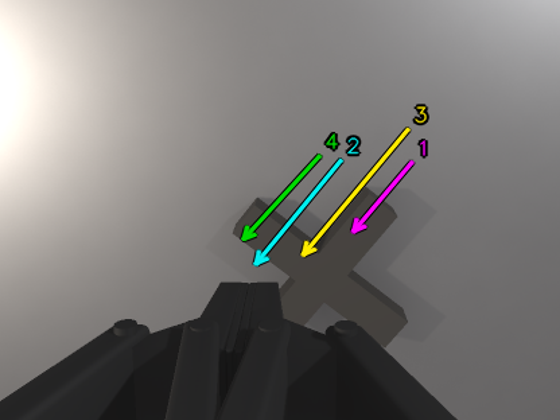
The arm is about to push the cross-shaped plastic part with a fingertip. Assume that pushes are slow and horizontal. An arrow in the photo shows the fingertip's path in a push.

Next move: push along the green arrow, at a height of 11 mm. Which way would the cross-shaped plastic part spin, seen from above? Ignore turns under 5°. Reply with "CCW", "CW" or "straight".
CCW
